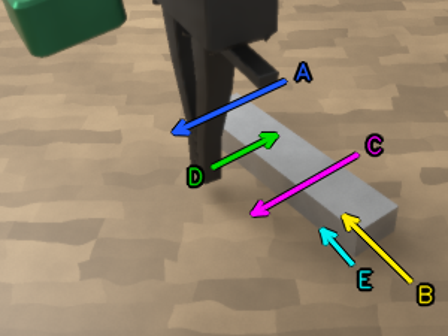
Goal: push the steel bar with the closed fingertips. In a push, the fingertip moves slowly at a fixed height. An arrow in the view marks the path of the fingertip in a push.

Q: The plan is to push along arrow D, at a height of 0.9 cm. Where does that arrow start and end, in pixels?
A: From (213, 167) to (275, 135)

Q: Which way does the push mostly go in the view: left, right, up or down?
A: right

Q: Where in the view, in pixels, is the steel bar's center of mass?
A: (288, 165)

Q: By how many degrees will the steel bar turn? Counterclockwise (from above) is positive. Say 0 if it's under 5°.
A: -26
